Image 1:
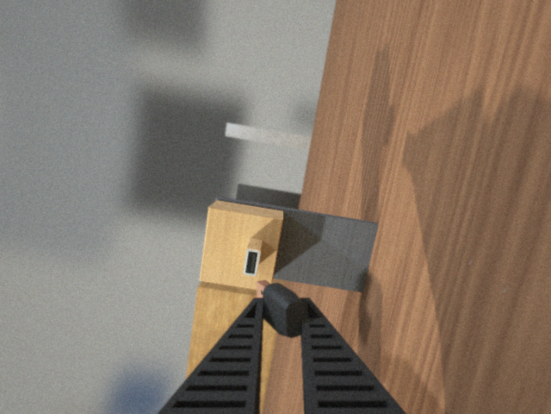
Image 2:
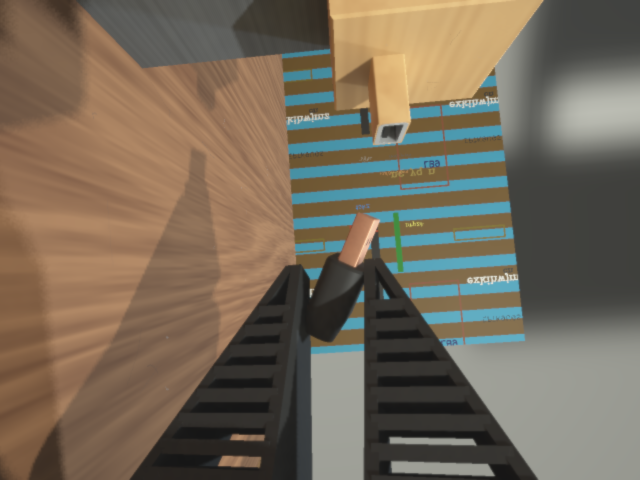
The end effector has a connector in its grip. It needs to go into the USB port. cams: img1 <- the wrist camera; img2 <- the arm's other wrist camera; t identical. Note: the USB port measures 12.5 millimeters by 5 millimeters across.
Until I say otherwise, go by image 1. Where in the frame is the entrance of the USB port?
(251, 262)

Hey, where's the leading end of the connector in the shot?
(261, 293)

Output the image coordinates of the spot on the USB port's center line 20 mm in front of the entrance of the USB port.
(247, 279)

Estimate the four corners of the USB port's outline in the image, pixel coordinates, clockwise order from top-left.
(248, 250), (257, 252), (254, 274), (245, 272)

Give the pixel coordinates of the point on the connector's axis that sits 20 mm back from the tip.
(281, 308)

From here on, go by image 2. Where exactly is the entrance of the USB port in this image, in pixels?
(390, 134)

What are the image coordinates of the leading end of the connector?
(369, 216)

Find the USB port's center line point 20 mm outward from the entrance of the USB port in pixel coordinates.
(397, 211)

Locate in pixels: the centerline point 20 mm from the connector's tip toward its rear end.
(337, 291)

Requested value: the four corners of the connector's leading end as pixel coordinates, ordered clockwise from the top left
(357, 212), (364, 213), (380, 219), (375, 219)

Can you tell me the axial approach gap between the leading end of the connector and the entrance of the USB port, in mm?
21.4 mm

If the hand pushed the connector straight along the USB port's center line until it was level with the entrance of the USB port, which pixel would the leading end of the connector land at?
(362, 129)

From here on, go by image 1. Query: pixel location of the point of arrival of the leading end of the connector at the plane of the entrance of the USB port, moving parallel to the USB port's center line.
(264, 273)

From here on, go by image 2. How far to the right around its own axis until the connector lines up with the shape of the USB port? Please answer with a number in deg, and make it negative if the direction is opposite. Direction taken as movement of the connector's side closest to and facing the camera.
10

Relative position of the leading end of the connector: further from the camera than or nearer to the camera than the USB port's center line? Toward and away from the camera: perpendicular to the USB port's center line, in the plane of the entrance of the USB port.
nearer

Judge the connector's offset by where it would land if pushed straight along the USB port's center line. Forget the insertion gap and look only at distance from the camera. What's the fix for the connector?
Move it away from the camera.

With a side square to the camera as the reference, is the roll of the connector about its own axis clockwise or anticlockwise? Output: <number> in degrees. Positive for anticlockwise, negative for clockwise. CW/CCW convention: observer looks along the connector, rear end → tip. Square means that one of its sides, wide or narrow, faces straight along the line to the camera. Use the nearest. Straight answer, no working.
6

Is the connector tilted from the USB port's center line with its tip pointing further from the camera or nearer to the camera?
nearer

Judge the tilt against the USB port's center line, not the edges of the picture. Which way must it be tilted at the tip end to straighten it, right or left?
left

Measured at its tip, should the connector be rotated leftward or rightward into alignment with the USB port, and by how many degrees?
Leftward, 28°

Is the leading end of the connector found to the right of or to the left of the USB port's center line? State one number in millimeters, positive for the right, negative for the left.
-6.9

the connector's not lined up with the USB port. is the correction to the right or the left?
to the right

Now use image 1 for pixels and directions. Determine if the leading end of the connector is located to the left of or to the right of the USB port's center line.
right
